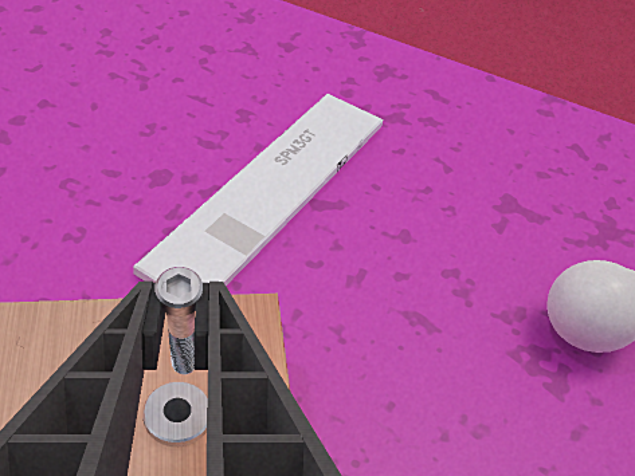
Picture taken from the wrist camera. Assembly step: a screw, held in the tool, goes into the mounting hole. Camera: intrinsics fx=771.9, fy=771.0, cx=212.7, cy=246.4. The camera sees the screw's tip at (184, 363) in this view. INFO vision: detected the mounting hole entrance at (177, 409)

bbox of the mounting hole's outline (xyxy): [163, 397, 191, 422]
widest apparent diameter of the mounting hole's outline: 28 px
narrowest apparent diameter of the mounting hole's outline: 25 px
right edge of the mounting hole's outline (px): (191, 409)
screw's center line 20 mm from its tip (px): (180, 315)
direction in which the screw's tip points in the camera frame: [0.00, 0.54, 0.84]
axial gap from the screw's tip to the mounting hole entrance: 12.6 mm
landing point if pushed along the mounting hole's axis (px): (186, 397)
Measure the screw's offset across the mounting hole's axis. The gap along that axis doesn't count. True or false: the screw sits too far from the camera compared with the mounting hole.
True
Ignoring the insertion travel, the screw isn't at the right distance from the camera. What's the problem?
It's too far from the camera.
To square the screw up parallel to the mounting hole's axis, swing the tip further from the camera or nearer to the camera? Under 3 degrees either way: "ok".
nearer
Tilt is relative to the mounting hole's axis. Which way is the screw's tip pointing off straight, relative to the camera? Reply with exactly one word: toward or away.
away
